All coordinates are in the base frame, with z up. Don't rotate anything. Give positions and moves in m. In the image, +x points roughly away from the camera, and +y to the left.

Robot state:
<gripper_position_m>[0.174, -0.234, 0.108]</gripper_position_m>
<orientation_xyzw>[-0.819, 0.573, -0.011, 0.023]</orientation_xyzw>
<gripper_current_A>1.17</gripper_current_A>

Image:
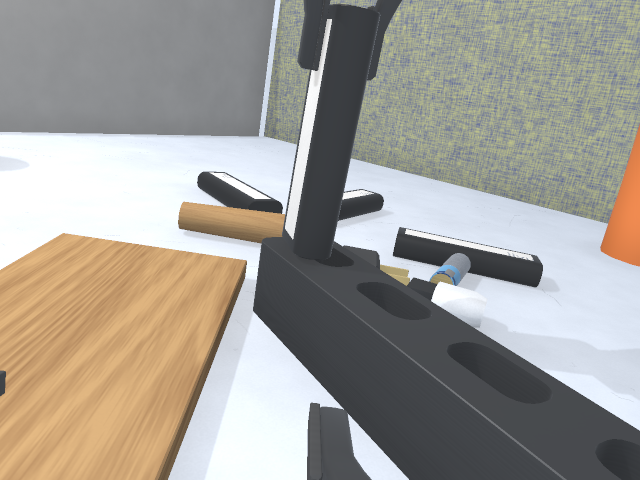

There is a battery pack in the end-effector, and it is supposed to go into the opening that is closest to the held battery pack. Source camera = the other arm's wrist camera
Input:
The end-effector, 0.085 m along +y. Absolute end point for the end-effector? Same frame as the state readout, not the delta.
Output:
[0.174, -0.149, 0.108]
